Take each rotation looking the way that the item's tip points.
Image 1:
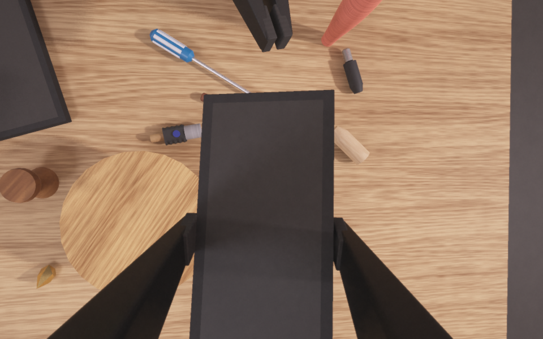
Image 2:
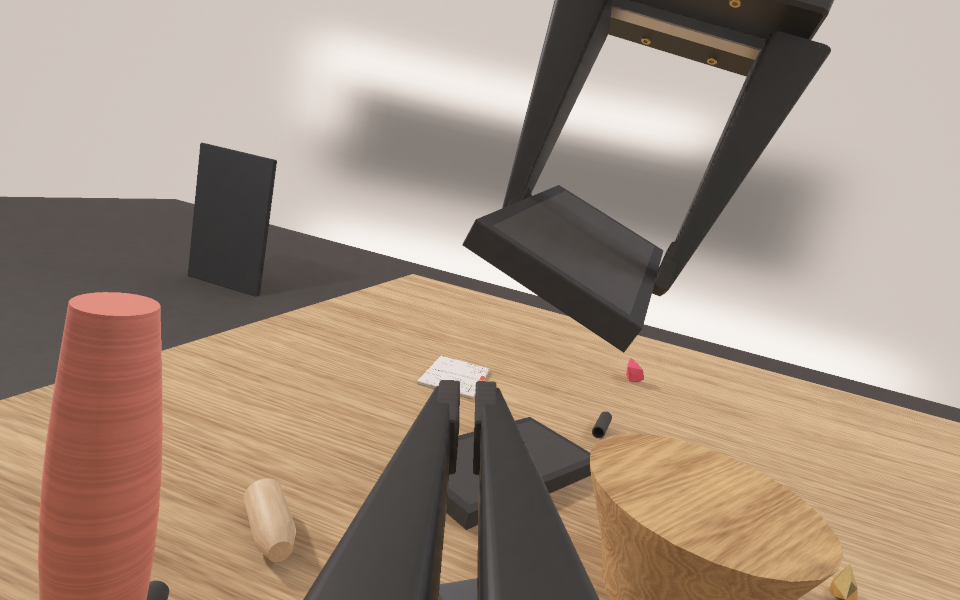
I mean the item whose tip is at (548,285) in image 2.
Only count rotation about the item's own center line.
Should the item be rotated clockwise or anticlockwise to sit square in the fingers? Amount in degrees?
11 degrees clockwise
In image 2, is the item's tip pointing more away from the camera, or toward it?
Toward
